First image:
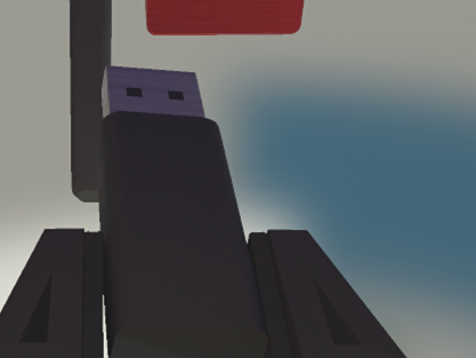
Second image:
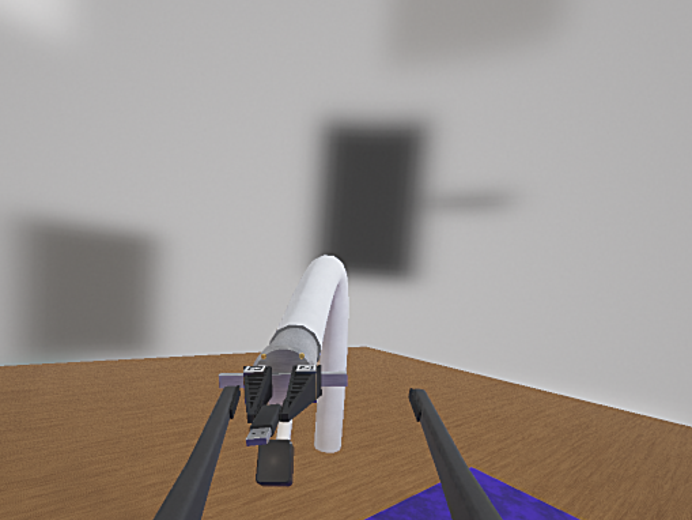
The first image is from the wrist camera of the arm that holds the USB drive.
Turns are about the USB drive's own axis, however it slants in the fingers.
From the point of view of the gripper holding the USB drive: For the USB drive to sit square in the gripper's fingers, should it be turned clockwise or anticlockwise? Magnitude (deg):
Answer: anticlockwise, 7°
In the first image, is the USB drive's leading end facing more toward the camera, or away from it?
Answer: away
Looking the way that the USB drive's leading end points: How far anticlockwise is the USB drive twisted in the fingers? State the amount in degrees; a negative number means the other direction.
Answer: -7
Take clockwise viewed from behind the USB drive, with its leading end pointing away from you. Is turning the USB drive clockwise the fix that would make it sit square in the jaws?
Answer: no
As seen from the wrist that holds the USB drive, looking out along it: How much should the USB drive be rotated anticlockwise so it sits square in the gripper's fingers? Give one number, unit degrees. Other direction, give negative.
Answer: 7
